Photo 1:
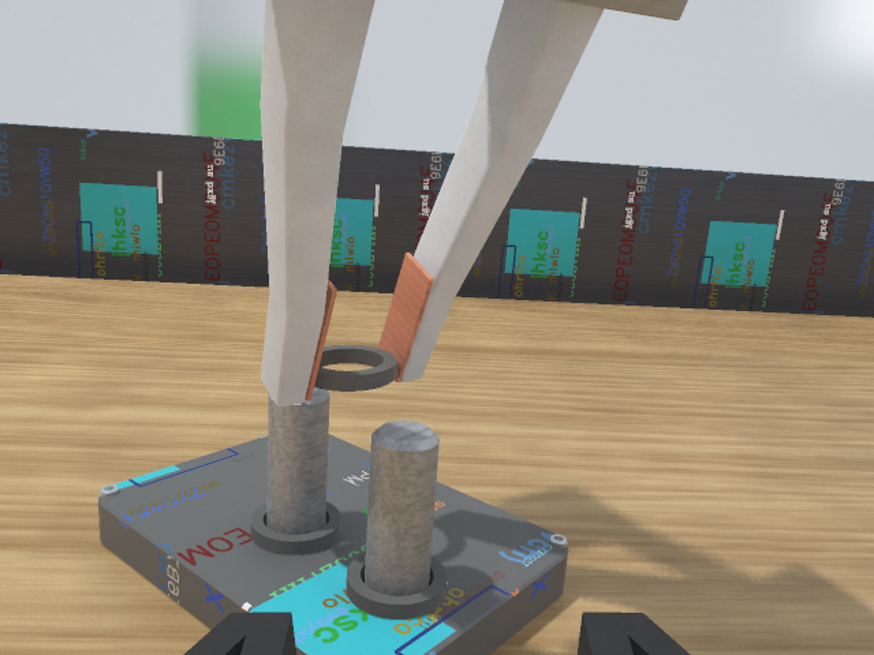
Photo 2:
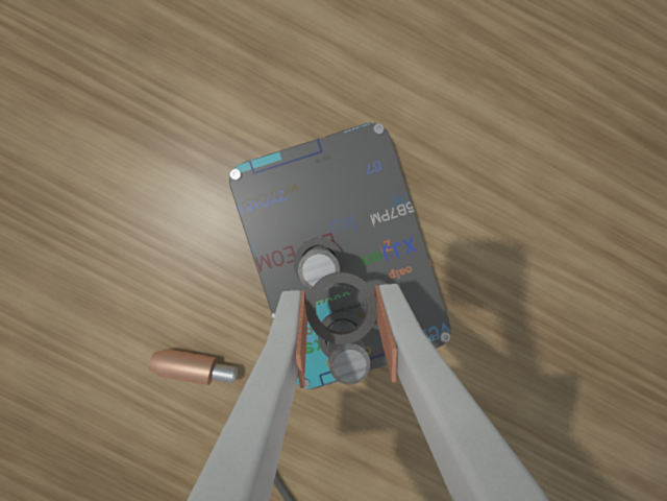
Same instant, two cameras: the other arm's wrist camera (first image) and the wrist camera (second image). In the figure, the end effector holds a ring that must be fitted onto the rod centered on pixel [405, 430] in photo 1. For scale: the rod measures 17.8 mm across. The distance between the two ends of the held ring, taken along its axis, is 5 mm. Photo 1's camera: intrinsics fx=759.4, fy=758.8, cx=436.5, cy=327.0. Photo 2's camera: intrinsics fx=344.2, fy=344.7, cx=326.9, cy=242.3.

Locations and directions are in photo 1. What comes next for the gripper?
Shift the ring 16.4 mm right and 21.4 mm toward the camera. Then push it straight on.
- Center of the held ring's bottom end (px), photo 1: (348,374)
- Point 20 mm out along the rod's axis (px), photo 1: (410,357)
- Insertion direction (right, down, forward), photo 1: [-0.07, 0.97, 0.25]
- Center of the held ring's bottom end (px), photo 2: (341,306)
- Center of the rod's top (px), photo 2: (349,365)
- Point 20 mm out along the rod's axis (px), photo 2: (354,386)
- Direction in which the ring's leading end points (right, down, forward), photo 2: [0.01, -0.01, 1.00]
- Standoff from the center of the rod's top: 7.4 mm
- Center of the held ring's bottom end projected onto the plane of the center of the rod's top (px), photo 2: (340,303)
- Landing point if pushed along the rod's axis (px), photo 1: (347,399)
